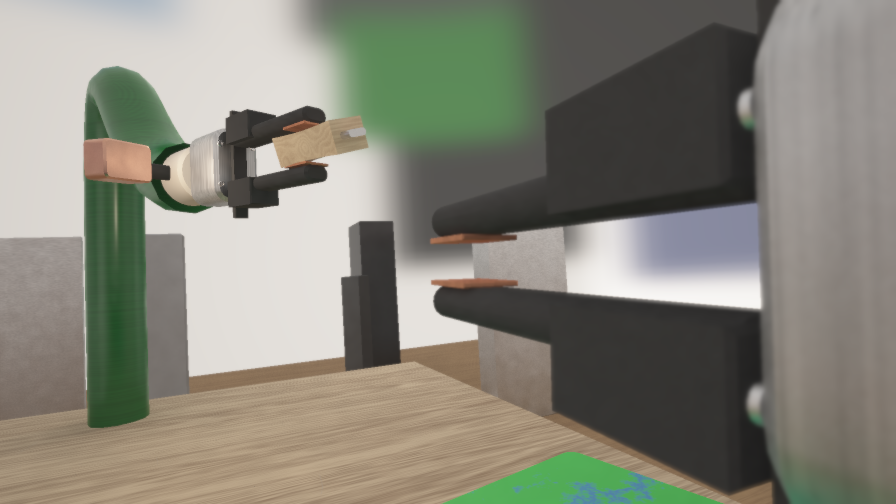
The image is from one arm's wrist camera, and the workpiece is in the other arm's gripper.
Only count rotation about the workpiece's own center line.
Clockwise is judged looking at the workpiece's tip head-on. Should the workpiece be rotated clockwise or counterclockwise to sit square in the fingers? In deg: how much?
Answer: clockwise, 18°

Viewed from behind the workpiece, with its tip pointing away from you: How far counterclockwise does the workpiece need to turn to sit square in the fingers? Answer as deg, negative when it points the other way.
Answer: +18
